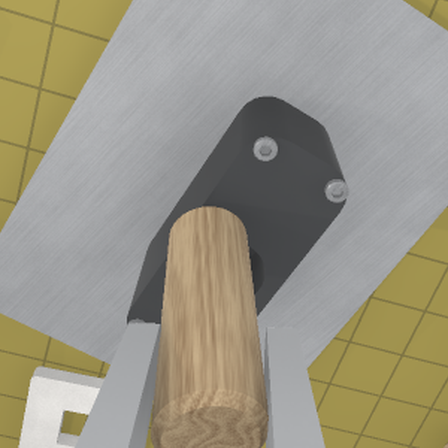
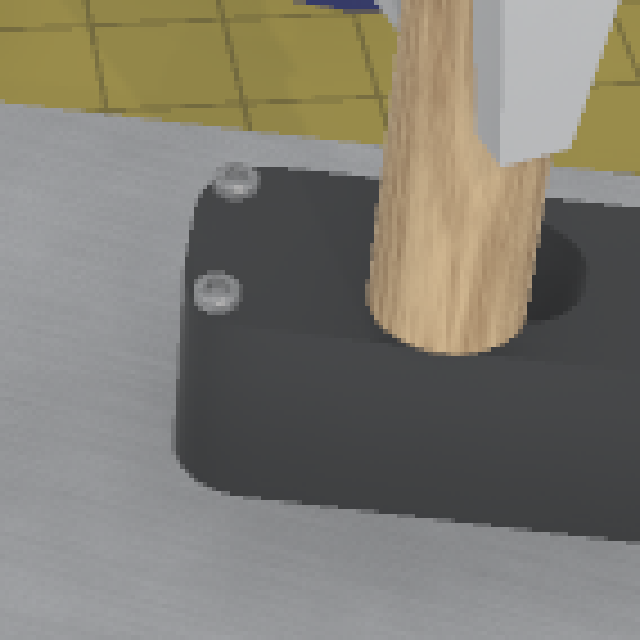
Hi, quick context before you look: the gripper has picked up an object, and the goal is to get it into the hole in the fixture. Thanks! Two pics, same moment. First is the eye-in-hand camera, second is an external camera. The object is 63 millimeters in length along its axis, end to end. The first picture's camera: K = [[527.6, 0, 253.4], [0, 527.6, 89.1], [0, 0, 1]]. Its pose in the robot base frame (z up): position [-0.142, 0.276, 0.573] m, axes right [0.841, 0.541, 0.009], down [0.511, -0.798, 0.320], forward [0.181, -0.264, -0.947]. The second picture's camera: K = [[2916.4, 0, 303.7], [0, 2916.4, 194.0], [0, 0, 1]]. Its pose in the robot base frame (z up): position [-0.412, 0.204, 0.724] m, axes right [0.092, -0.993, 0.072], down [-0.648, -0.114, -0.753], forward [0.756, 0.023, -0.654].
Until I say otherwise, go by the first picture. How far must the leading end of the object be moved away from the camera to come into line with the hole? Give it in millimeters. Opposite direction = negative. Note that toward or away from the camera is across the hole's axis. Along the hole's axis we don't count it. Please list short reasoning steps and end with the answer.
The first picture: tip at (208, 235), hole at (227, 272)
The second picture: tip at (445, 313), hole at (510, 268)
Let g be the gap along the axis, d the offset away from the first picture's camera, and s the offset to the right in the first picture
s ≈ -7.0 mm
In the first picture it looks -10.4 mm out along the axis: 0.61 g + 0.79 d + 0.03 s = -10.4
In the second picture it looks -8.2 mm across the axis (right is positive): 0.86 d - 0.52 s = -8.2
Solving: g = 1.1 mm, d = -13.8 mm
Answer: 13.8
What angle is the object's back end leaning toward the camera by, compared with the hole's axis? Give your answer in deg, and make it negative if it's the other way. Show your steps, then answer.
If it were straight, the object would be seen about 34° from end-on
It's seen about 37° from end-on
Its back end leans 37 - 34 = 3° away from the camera, so its tip points toward the camera
Answer: -3
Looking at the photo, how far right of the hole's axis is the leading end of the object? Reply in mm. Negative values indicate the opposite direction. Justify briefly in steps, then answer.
Tip at (208, 235), hole at (227, 272)
Gap along the axis ≈ 1.1 mm
Pushed straight in, it lands at (208, 233)
Its miss has a component of 22.6 px left
Scale that way ≈ 3.24 px/mm
Offset = 22.6 / 3.24 = 7.0 mm
Answer: -7.0
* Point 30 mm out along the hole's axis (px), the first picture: (223, 347)
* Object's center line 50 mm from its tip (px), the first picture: (210, 381)
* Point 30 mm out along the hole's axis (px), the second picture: (535, 112)
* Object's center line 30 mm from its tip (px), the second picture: (469, 143)
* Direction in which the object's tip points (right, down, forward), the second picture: [-0.08, 0.81, 0.58]
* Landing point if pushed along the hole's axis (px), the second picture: (444, 318)
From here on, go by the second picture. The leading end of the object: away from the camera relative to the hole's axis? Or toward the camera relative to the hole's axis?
Toward
